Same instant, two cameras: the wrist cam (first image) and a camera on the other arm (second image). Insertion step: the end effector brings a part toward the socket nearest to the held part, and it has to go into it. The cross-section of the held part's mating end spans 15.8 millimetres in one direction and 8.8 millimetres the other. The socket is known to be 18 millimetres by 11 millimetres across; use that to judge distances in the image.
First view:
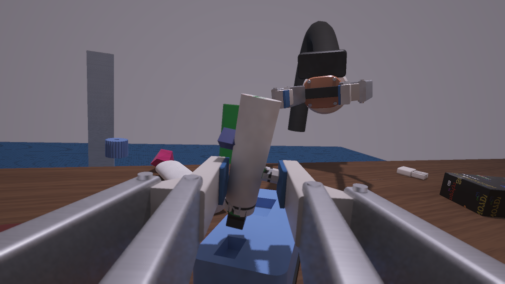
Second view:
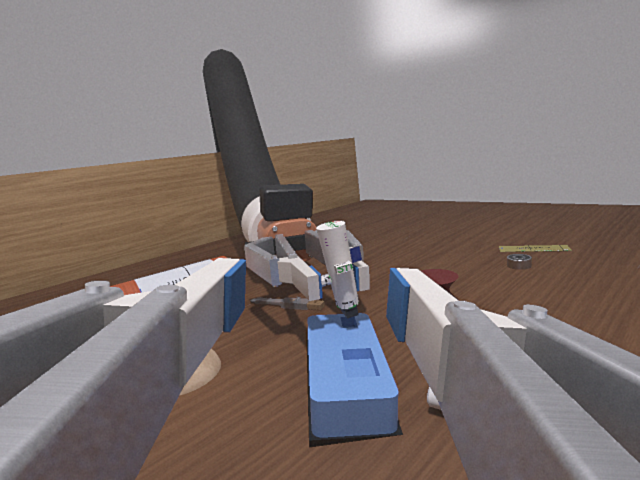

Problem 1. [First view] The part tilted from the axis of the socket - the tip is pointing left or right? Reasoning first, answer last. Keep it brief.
Tip at (236, 220)
50 mm back along its center line: (255, 128)
If it were straight, that would be at (237, 125)
The difference has a component of 17.5 px right
At about 2.04 px/mm, that's 17.5 / 2.04 = 8.6 mm
Its tail end leans asin(8.6 / 50) = 10° that way, so its tip points left
So: Left
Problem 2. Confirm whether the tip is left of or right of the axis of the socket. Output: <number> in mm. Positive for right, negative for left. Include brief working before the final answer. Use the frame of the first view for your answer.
Tip at (236, 220), socket at (231, 246)
Gap along the axis ≈ 10.5 mm
Pushed straight in, it lands at (236, 239)
Its miss has a component of 5.7 px right
Scale that way ≈ 1.94 px/mm
Offset = 5.7 / 1.94 = 2.9 mm
So: 2.9
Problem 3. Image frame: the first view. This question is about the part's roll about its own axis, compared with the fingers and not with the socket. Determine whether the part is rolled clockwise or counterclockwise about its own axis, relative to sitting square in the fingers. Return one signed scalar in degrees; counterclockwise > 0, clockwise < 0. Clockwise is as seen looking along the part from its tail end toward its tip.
-6
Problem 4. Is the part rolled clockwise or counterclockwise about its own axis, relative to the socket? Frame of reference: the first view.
Counterclockwise
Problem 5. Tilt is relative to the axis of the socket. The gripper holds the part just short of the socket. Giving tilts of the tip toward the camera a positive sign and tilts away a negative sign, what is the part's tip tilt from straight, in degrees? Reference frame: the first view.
-4°
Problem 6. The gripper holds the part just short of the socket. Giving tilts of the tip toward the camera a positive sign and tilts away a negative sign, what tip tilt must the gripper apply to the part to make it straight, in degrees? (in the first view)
+4°
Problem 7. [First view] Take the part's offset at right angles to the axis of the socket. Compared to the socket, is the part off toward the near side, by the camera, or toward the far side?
Toward the far side, 6.8 mm.
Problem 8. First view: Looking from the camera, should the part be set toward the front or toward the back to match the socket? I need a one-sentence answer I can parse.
It should be set toward the front.
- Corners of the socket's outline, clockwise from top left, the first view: (227, 235), (246, 239), (234, 259), (213, 254)
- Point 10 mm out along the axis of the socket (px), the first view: (231, 228)
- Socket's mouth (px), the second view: (348, 322)
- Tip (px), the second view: (349, 313)
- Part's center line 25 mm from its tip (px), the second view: (342, 280)
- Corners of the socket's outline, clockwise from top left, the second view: (340, 317), (354, 316), (358, 327), (342, 328)
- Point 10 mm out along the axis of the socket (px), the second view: (348, 309)
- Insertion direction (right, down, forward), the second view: [0.03, 0.97, 0.23]
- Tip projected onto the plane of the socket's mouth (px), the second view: (349, 326)
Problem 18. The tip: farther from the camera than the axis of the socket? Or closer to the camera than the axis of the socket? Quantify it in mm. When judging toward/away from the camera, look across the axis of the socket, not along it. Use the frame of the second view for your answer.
7.4 mm closer
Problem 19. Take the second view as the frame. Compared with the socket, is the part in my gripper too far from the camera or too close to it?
It's too close to the camera.
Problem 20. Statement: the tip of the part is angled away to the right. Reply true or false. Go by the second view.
true
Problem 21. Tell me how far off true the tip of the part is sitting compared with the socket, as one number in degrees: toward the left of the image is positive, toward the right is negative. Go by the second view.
-11°
